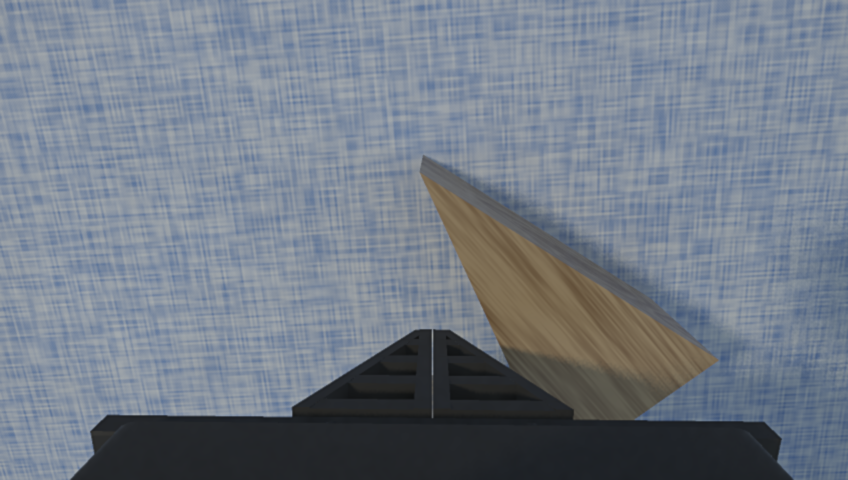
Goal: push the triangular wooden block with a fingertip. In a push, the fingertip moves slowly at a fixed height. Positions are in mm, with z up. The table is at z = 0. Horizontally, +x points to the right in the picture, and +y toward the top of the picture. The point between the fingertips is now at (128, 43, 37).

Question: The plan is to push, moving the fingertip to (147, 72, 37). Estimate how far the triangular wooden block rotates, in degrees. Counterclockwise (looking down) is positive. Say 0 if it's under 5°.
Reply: -29

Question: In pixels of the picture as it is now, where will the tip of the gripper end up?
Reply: (508, 253)

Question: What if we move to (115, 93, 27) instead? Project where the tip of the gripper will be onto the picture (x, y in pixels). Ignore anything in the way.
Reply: (380, 164)

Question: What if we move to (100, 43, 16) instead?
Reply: (339, 325)

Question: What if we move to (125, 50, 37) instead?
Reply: (420, 334)
